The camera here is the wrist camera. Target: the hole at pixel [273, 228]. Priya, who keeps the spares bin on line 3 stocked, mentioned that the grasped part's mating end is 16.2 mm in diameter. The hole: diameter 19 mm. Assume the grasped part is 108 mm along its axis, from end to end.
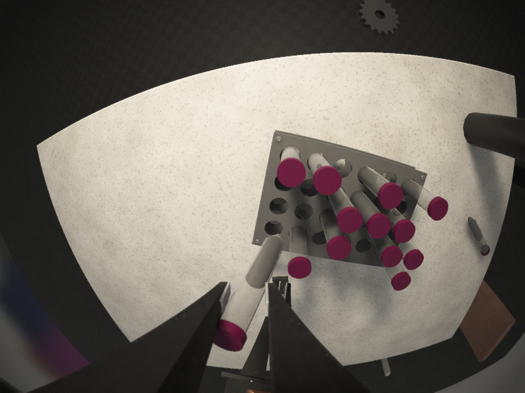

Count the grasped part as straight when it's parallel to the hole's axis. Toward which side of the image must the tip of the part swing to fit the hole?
Left
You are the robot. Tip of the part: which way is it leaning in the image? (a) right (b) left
a
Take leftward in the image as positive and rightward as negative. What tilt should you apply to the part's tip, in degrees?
11°
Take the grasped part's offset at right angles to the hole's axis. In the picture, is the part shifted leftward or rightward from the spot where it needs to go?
It's shifted rightward.
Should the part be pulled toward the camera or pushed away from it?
pushed
